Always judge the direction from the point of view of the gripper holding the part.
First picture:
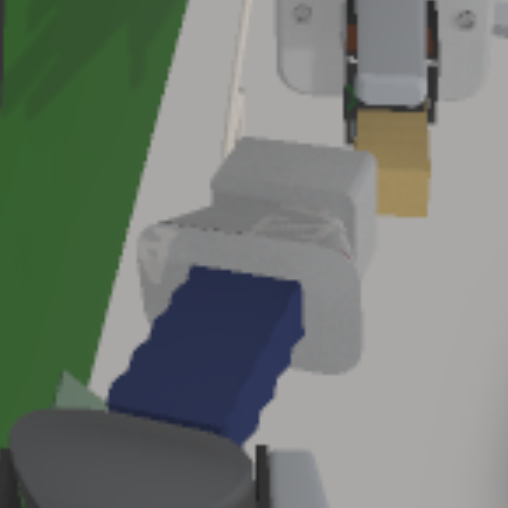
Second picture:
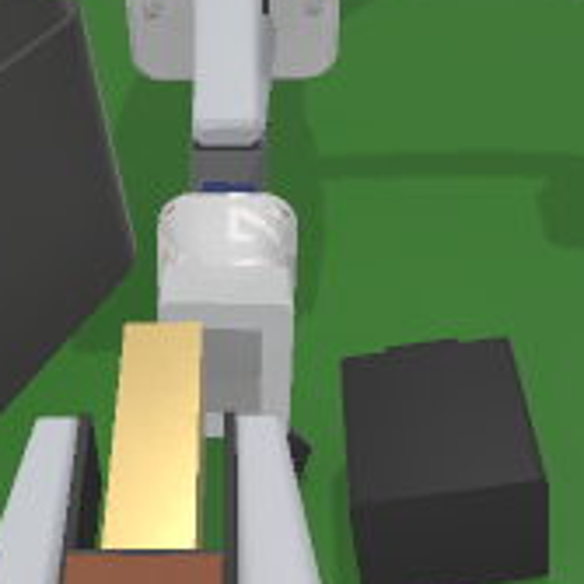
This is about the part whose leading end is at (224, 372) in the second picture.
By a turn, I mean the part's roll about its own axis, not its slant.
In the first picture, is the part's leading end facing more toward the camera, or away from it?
Away
